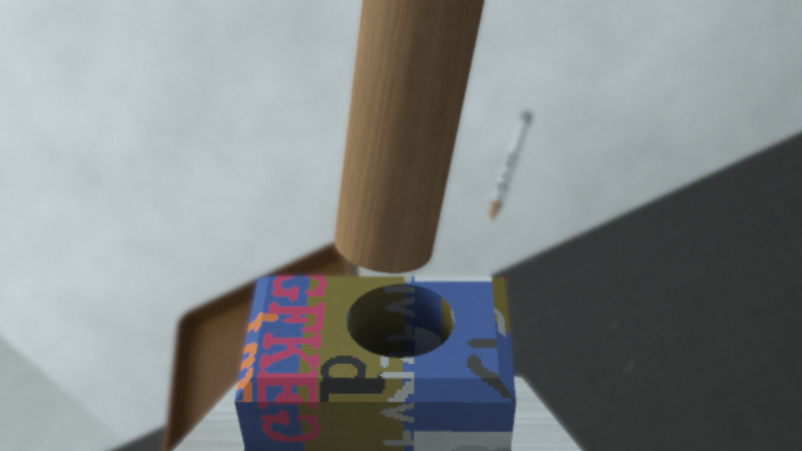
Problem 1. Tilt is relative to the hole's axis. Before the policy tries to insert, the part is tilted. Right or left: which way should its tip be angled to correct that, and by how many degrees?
Right, 10 degrees
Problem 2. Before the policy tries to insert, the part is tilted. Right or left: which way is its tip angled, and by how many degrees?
Left, 10 degrees
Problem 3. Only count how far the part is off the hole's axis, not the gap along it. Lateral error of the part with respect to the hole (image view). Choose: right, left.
Left
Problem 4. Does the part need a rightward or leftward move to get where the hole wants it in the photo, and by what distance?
Rightward, 2.0 mm
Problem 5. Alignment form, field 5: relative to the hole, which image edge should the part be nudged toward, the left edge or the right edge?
Right edge
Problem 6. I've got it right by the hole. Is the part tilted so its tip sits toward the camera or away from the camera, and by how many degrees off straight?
Tip toward the camera, 5°
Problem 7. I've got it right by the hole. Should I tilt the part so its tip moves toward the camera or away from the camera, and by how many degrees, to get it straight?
Tip away from the camera, 5°
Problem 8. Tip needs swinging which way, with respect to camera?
Away from the camera.
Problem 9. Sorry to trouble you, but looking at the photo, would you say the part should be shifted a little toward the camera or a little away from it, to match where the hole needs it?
toward
